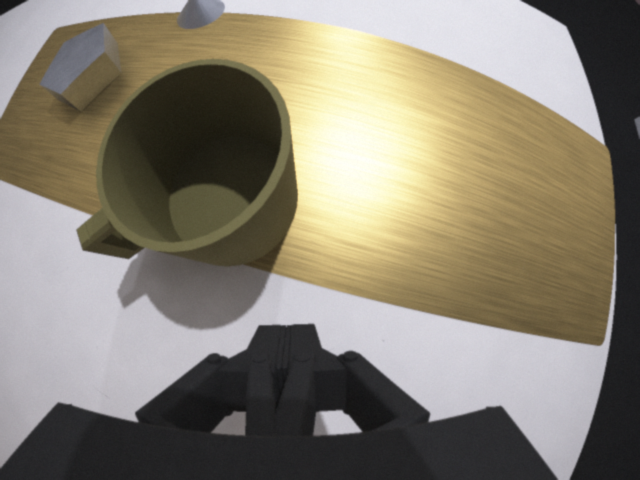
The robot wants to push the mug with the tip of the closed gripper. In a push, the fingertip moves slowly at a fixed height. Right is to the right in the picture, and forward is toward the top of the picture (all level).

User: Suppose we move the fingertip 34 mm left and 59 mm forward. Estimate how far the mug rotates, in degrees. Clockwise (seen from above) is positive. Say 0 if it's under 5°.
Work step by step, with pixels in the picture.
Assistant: The push goes from (287, 343) to (213, 205).
In the picture, it goes mostly up.
The center of mass is at (205, 185). Projected to the push's height, it's at (191, 170).
The push's line passes through the center of mass.
Pushing up, through the center of mass, slides it with almost no turn.
Answer: 0

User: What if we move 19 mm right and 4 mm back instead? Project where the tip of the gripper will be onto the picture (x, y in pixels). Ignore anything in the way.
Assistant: (334, 351)

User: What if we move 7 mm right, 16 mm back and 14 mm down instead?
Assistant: (305, 370)

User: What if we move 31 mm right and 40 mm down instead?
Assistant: (348, 329)

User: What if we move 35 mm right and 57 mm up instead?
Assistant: (417, 383)

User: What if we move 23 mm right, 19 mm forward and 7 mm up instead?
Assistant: (346, 300)

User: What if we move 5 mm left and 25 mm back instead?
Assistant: (276, 398)

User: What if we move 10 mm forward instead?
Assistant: (287, 320)

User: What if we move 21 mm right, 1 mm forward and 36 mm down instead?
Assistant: (332, 328)
